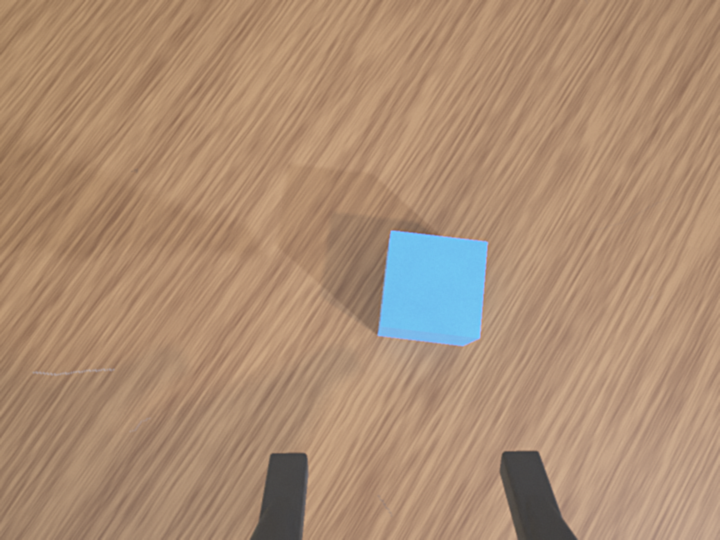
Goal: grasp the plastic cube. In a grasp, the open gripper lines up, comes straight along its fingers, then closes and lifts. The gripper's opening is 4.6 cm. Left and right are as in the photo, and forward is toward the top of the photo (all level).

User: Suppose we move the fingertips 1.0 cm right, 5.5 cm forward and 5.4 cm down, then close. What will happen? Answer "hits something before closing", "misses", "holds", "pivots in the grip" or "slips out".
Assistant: holds

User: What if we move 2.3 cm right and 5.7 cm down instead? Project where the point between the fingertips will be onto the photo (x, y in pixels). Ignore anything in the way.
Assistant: [463, 442]

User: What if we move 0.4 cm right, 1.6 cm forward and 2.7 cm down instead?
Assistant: [411, 394]

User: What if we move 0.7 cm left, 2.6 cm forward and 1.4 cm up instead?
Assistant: [376, 348]
